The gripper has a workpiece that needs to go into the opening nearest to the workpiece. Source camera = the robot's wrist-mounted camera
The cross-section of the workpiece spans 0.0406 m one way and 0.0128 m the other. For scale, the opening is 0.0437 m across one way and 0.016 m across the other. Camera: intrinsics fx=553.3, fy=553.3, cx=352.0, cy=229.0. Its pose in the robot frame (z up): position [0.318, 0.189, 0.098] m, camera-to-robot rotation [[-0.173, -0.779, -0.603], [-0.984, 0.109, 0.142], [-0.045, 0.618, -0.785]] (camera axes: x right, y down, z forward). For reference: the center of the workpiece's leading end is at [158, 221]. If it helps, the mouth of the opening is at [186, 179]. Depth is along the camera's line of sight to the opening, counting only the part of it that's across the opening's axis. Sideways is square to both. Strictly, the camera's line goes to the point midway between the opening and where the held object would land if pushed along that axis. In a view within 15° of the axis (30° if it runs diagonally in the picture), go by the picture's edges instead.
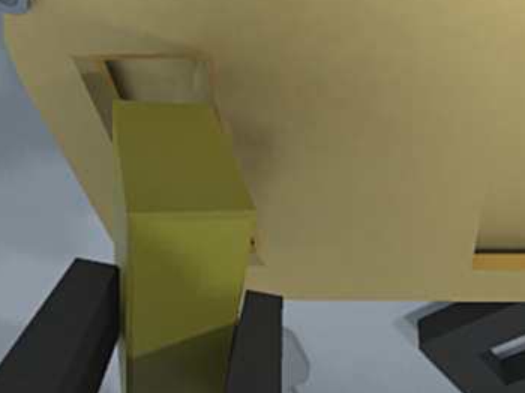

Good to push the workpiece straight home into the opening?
No. Tilt the workpiece's tail end 17.3° to the left and 18.2° away from the viewer, pivoting on its leading end. Turn it 18.2° anticlockwise, as seen from its tail end. Shift the workpiece 1.9 mm to the right. Then guide it straight in.
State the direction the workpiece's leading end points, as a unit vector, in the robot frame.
[0.09, 0.40, -0.91]
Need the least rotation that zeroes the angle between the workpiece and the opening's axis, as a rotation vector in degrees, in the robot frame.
[-24, -4, -4]
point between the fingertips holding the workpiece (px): [180, 309]
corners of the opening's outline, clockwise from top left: [90, 67], [200, 65], [255, 260], [176, 260]
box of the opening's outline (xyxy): [90, 65, 255, 260]
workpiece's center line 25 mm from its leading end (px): [181, 338]
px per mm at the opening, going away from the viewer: 4.0
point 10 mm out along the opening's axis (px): [171, 222]
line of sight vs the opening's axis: 46.4°
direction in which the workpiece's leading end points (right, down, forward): [-0.37, -0.59, 0.72]
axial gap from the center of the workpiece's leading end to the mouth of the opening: 10.9 mm
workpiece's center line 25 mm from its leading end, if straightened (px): [104, 366]
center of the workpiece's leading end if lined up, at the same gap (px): [169, 226]
